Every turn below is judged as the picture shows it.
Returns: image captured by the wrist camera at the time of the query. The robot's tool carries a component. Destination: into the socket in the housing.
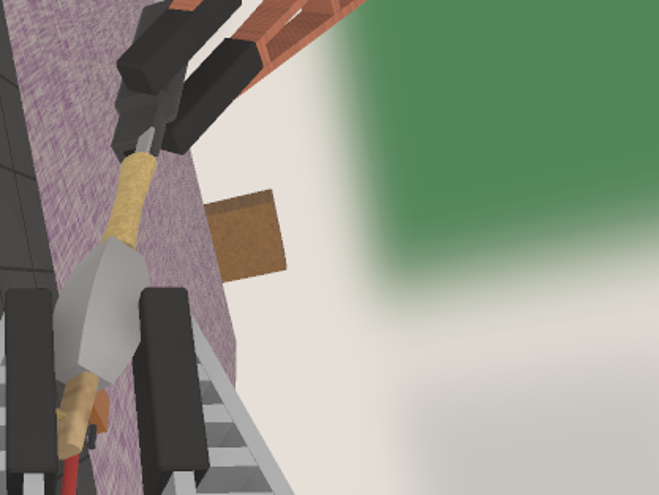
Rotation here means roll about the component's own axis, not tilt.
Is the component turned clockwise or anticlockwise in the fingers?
Clockwise
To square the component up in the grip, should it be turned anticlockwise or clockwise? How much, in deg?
Anticlockwise, 32°
